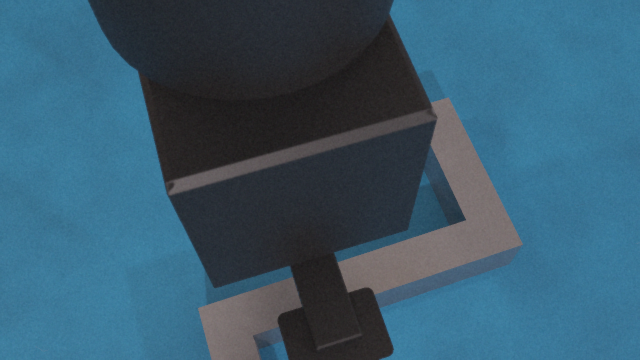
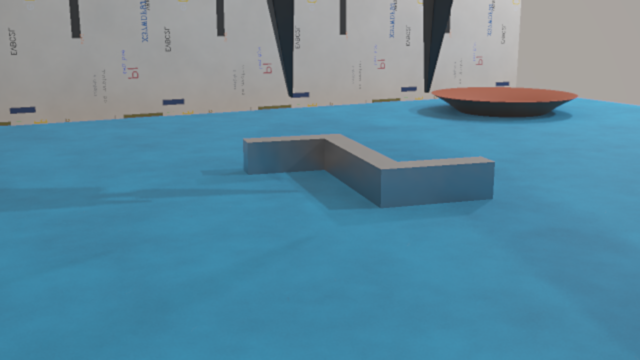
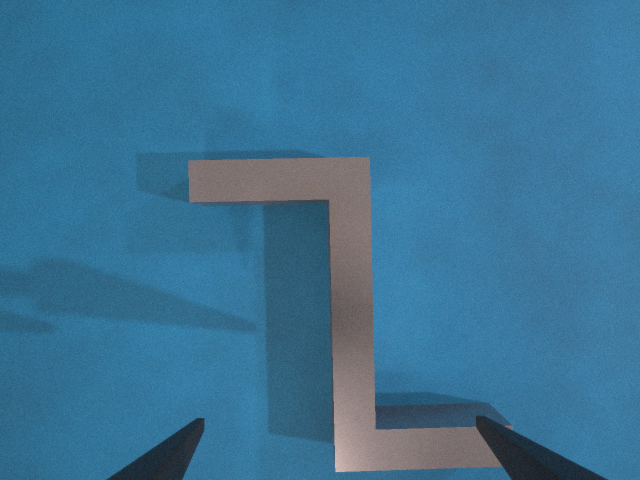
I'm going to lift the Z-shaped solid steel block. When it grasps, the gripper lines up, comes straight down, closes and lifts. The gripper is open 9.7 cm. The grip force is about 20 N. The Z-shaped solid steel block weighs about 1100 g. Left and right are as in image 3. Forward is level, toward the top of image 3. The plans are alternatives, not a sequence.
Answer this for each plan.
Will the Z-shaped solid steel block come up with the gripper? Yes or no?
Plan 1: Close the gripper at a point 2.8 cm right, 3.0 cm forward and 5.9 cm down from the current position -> Yes
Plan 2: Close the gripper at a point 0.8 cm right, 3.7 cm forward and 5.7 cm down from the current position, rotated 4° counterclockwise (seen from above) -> Yes
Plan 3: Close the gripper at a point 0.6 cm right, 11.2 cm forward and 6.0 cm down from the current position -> No
